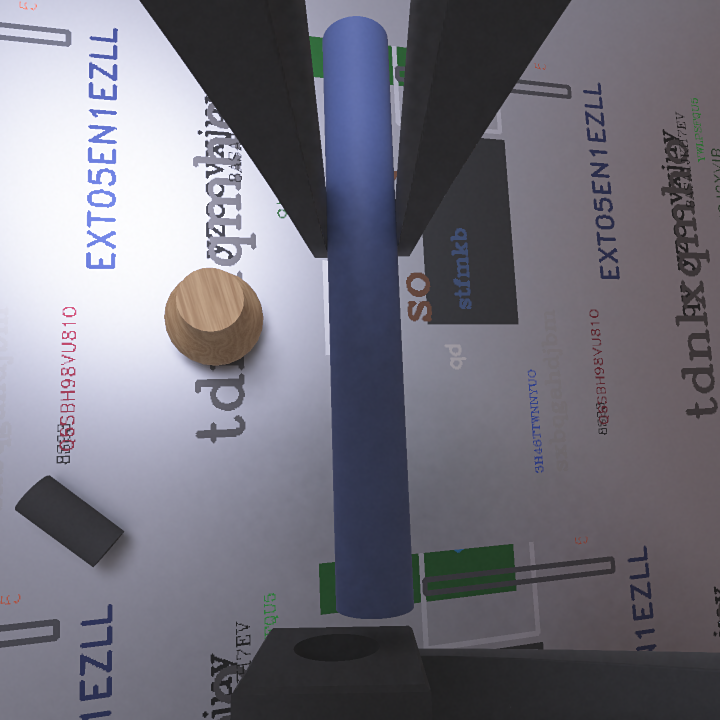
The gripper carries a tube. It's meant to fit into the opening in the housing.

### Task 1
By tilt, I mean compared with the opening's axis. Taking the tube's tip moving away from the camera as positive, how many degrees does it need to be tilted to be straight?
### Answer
-2°
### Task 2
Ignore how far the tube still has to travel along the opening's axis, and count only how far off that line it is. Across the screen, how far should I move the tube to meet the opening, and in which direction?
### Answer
7 mm to the left
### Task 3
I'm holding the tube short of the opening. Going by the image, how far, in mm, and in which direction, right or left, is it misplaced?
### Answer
7 mm, right
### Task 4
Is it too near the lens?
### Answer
No
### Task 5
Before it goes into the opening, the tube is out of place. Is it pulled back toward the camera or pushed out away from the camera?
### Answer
Pushed out
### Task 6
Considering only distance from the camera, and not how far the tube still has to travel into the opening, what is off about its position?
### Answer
It is too far from the camera
